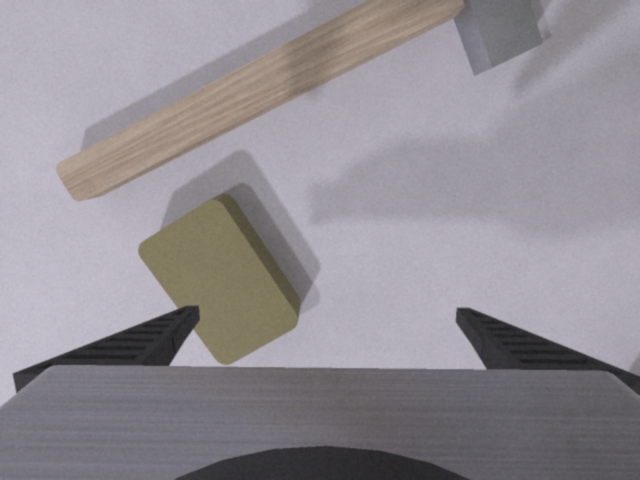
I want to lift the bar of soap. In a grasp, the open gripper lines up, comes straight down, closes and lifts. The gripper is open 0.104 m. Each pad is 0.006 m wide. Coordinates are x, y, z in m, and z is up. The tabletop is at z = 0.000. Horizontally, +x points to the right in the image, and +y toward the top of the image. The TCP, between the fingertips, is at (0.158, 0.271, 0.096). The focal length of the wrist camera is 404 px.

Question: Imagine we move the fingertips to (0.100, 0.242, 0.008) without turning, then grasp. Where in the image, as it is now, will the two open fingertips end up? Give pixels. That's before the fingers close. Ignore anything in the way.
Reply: (155, 297) and (318, 298)

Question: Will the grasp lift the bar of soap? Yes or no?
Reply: Yes
